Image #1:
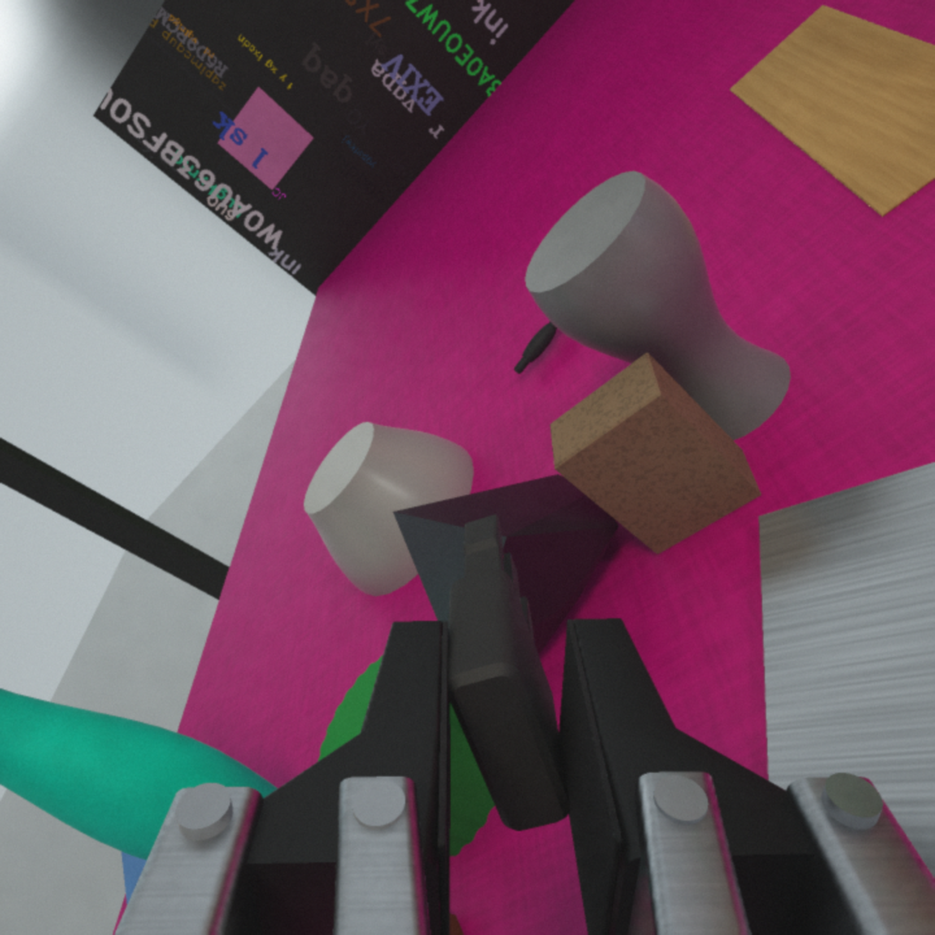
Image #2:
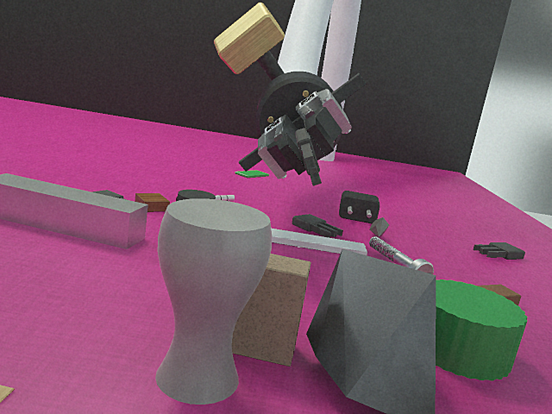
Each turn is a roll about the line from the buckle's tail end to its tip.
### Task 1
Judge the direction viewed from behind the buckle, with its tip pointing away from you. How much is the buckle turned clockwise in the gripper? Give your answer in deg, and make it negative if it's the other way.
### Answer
-18

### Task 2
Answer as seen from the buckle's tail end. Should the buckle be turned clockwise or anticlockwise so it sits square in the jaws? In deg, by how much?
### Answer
Clockwise, 18°

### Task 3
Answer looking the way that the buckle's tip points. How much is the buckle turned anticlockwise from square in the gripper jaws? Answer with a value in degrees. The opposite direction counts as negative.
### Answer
18
